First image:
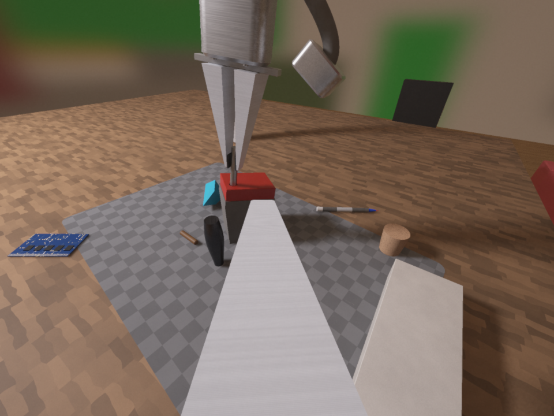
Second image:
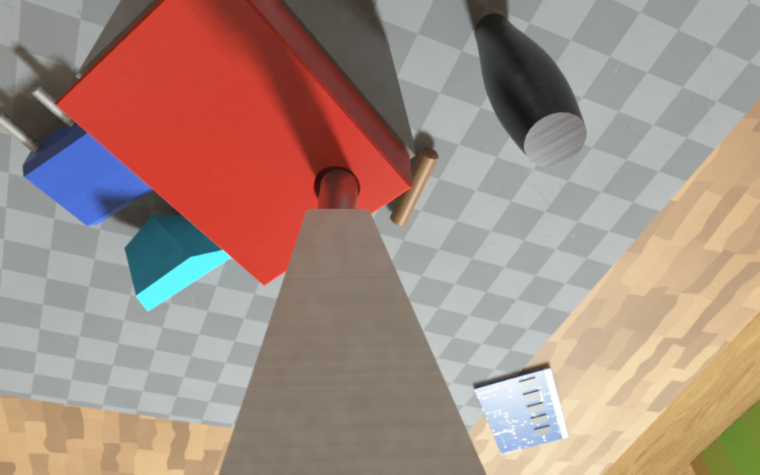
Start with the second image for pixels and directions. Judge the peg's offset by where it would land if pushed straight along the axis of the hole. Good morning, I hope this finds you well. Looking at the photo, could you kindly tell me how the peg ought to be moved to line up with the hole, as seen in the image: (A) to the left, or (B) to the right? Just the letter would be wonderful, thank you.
A
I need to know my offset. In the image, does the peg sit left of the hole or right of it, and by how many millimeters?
Right of it, 0.7 mm
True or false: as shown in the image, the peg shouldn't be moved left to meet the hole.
False
